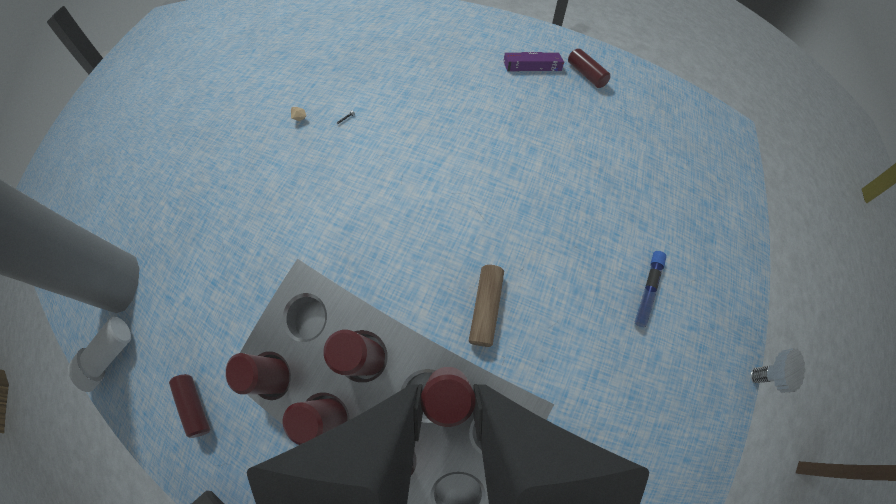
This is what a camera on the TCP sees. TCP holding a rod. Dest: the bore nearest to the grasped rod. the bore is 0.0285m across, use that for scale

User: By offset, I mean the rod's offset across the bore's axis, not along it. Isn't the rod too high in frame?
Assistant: Yes

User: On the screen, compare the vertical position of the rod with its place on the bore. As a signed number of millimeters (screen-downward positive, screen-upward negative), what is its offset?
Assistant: -5.9 mm

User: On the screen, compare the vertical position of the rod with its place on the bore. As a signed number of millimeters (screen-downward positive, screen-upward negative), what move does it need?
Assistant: +5.9 mm

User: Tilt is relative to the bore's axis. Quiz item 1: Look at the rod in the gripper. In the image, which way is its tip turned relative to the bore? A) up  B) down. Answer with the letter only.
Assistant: A

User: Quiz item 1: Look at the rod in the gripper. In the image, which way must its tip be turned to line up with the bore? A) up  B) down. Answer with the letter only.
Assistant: B

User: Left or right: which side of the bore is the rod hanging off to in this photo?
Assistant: right

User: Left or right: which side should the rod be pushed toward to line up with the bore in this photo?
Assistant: left

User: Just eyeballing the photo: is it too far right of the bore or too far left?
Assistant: It's too far right.
